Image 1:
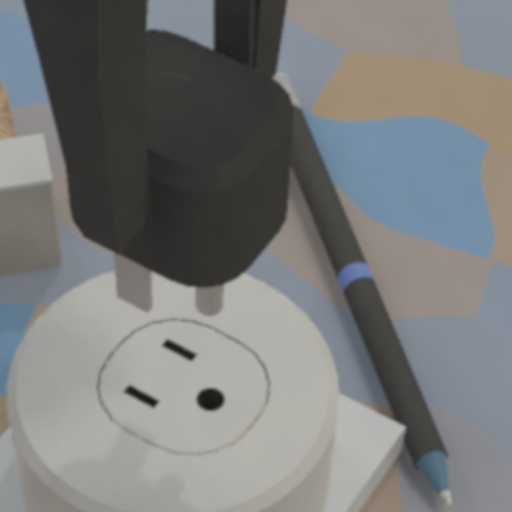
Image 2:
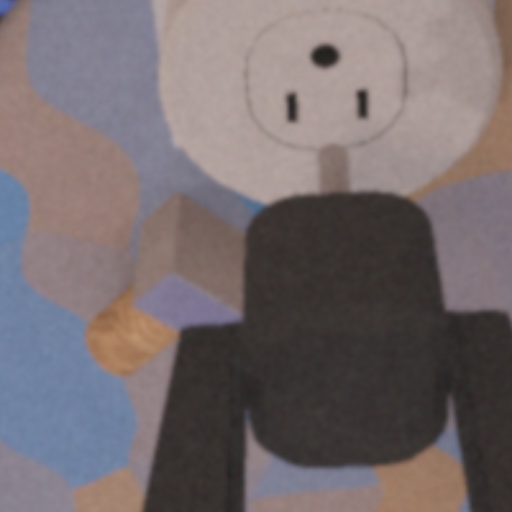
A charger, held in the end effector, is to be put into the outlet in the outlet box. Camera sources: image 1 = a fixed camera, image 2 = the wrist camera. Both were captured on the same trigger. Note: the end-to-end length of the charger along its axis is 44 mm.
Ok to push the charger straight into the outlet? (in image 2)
Yes. It's lined up and straight, so push it straight in.
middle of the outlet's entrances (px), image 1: (183, 385)
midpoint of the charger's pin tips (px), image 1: (180, 292)
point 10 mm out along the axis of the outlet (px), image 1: (183, 351)
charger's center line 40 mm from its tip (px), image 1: (177, 117)
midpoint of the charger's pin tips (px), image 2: (333, 181)
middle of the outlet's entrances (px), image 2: (326, 83)
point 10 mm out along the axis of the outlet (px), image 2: (328, 117)
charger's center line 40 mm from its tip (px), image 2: (347, 379)
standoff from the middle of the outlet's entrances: 26.2 mm
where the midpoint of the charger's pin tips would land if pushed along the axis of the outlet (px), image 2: (326, 84)
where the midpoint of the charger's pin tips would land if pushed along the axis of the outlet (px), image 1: (182, 384)
